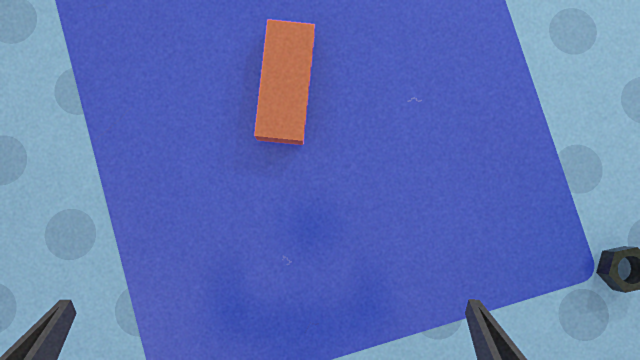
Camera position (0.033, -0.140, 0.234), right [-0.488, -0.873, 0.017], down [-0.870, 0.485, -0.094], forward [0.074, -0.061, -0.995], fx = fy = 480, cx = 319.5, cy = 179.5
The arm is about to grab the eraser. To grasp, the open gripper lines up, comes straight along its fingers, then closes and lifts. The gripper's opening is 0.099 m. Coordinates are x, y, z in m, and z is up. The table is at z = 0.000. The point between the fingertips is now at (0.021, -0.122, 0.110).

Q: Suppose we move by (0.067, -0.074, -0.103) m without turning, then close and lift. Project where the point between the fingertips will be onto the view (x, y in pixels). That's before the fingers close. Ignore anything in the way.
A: (356, 70)

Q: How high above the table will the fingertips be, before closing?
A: 0.007 m

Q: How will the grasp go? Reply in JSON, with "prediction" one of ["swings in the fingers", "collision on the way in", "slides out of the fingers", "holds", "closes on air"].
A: {"prediction": "holds"}

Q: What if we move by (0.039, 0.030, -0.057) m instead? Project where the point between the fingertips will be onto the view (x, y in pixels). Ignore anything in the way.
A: (162, 228)

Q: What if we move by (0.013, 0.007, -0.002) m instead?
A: (223, 272)
